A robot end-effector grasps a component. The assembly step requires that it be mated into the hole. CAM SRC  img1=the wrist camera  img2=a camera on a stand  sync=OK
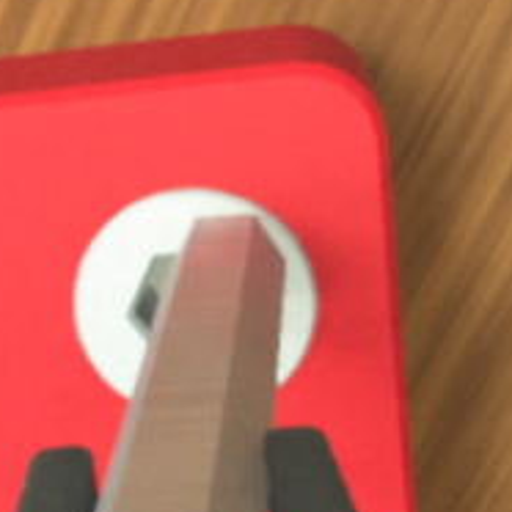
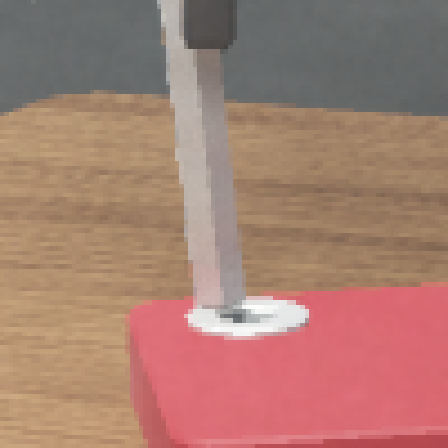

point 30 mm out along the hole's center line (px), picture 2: (241, 123)
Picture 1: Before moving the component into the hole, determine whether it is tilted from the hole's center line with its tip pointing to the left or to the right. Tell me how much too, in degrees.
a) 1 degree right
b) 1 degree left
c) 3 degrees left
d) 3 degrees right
d
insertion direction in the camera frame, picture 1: [0.05, -0.39, 0.92]
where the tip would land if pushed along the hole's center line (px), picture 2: (220, 310)
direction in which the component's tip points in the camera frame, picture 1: [0.11, -0.32, 0.94]
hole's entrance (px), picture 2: (248, 313)
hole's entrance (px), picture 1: (195, 309)
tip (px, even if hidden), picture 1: (227, 262)
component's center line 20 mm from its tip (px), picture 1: (213, 340)
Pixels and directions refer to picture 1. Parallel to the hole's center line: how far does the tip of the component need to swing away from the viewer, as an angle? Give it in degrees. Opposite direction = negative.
-4
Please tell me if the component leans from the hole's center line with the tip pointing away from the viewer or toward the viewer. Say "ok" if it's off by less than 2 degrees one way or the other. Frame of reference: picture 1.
away
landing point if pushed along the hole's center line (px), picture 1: (227, 257)
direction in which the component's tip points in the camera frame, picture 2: [0.07, 0.90, 0.42]
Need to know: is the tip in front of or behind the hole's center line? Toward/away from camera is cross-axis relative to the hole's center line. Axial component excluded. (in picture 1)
in front
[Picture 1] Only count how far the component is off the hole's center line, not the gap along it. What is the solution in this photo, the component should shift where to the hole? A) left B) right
A
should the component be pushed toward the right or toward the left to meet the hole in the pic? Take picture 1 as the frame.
toward the left
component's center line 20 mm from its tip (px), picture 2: (206, 178)
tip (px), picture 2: (220, 301)
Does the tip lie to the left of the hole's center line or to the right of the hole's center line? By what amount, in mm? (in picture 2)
4.3 mm left
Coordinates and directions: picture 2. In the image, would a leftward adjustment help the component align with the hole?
No
